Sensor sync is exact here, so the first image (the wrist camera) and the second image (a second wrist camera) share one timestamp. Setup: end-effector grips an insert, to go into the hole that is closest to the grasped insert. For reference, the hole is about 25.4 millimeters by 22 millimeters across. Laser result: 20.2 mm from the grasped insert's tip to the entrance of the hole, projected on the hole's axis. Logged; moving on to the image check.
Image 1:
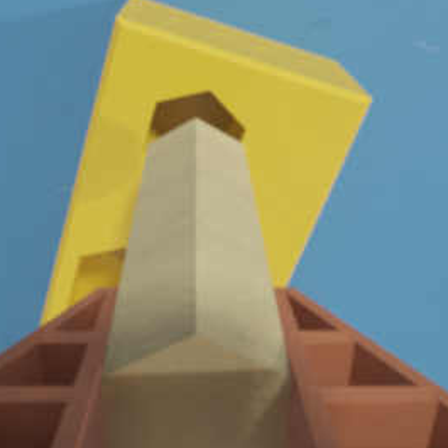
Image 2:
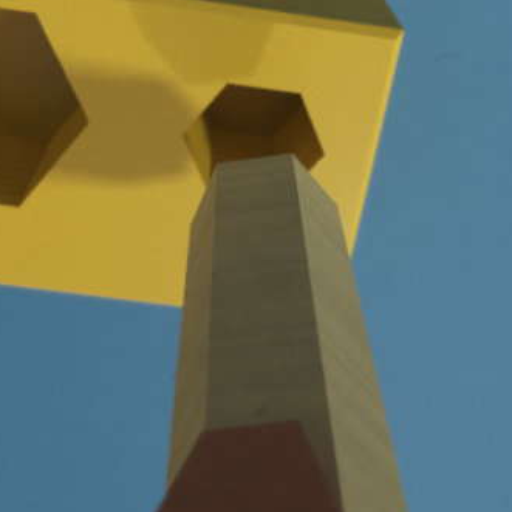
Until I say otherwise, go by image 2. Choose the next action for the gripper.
Roll the insert 17.6 degrees clockwise, as seen from its tail end. Then slide it straight in.
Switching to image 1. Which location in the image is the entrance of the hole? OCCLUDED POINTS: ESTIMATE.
(193, 140)
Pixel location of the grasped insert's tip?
(195, 169)
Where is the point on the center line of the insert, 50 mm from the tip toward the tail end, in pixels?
(196, 316)
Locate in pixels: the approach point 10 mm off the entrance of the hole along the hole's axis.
(193, 155)
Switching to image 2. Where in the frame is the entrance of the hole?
(253, 145)
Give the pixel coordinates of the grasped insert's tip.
(263, 215)
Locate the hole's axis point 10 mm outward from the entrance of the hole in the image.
(255, 176)
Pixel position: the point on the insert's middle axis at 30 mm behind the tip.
(273, 376)
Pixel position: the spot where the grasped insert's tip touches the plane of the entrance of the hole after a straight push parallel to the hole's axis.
(258, 146)
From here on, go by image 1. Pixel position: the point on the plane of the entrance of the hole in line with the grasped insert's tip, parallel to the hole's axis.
(195, 136)
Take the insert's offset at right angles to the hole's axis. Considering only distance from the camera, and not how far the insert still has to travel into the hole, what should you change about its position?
Move it farther from the camera
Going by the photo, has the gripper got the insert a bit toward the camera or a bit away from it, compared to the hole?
A bit toward the camera, 1 mm.
